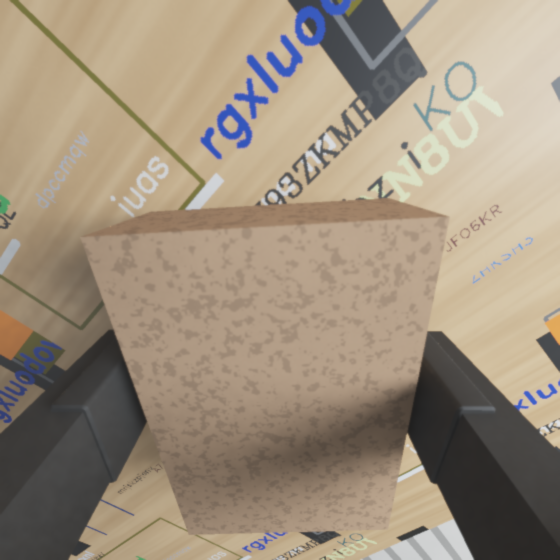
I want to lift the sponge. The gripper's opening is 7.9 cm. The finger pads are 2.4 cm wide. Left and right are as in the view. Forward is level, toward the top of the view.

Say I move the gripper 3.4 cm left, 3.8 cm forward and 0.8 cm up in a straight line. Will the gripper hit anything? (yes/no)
yes
